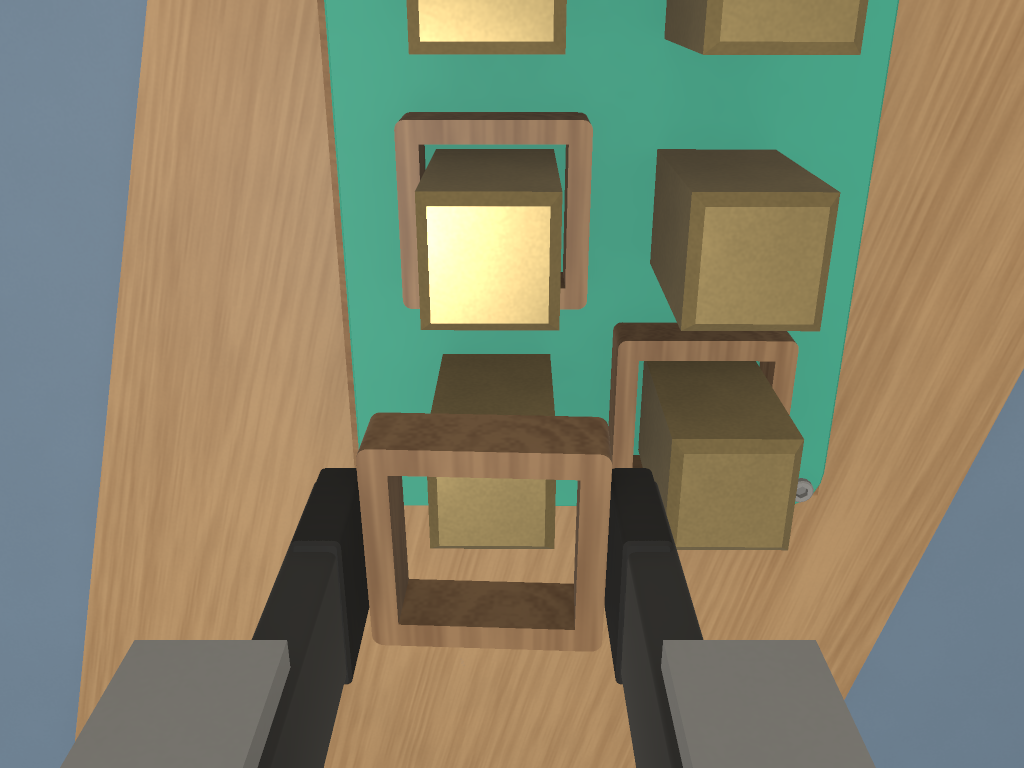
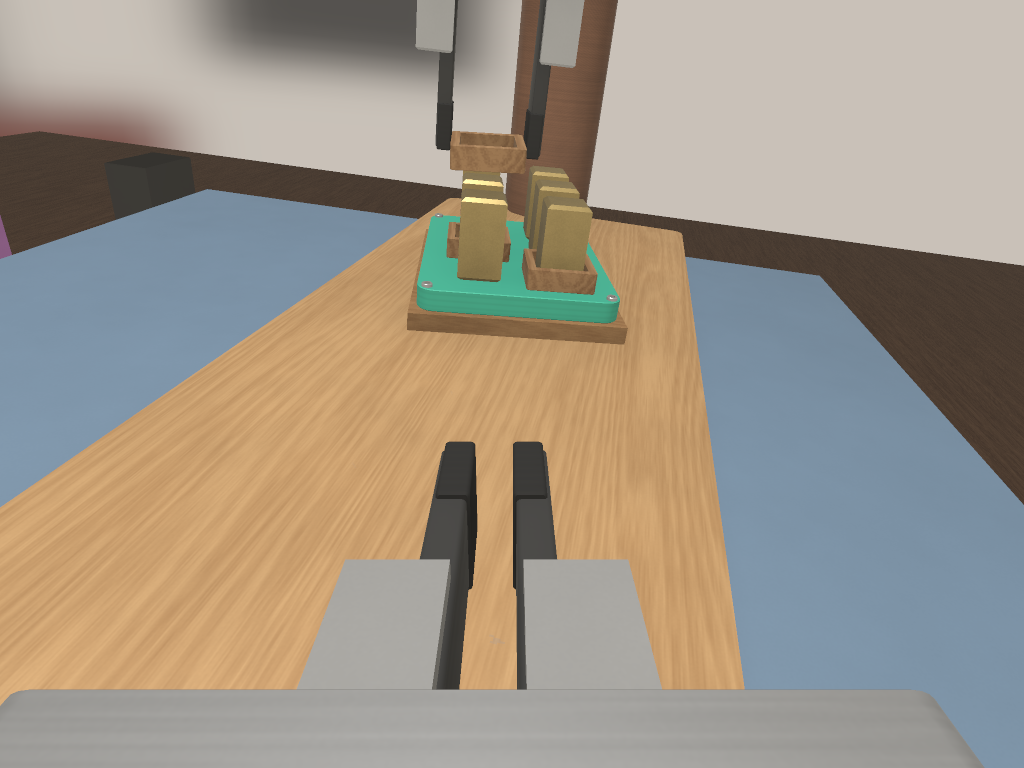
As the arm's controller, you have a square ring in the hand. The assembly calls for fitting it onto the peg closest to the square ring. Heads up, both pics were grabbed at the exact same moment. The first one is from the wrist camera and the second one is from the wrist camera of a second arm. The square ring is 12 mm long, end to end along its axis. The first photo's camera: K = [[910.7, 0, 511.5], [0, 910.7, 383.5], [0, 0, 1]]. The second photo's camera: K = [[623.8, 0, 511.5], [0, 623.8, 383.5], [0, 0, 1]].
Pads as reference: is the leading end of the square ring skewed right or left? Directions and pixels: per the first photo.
right
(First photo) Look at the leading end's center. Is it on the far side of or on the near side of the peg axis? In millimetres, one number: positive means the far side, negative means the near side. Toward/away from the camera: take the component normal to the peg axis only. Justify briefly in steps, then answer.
The first photo: leading end at (489, 512), peg at (491, 500)
The second photo: leading end at (487, 163), peg at (484, 194)
Let g be the gap along the axis, d the offset away from the first photo's camera, and s the offset to the right in the first photo
s ≈ -0.1 mm
In the first photo it looks 2.1 mm out along the axis: 0.52 g + 0.85 d = 2.1
In the second photo it looks 15.9 mm out along the axis: 0.98 g - 0.21 d = 15.9
Solving: g = 14.8 mm, d = -6.6 mm
=> -6.6
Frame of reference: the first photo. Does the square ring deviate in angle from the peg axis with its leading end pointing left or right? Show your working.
Leading end at (489, 512)
10 mm back along its center line: (485, 549)
If it were straight, that would be at (488, 546)
The difference has a component of 2.2 px left
At about 6.28 px/mm, that's 2.2 / 6.28 = 0.4 mm
Its tail end leans asin(0.4 / 10) = 2° that way, so its leading end points right
=> right
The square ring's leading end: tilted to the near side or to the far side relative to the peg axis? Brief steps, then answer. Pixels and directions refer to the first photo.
Leading end at (489, 512)
10 mm back along its center line: (485, 549)
If it were straight, that would be at (488, 546)
The difference has a component of 2.9 px to the far side
At about 5.28 px/mm, that's 2.9 / 5.28 = 0.5 mm
Its tail end leans asin(0.5 / 10) = 3° that way, so its leading end points to the near side
=> near side
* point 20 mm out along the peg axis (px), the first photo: (487, 563)
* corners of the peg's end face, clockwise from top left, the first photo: (435, 452), (546, 453), (544, 546), (439, 545)
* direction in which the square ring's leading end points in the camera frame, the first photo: [0.05, -0.45, 0.89]
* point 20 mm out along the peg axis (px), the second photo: (487, 155)
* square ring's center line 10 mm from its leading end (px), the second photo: (487, 143)
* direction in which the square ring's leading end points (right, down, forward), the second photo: [-0.07, 0.84, 0.53]
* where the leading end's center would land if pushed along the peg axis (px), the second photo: (484, 191)
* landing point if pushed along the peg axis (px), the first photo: (492, 469)
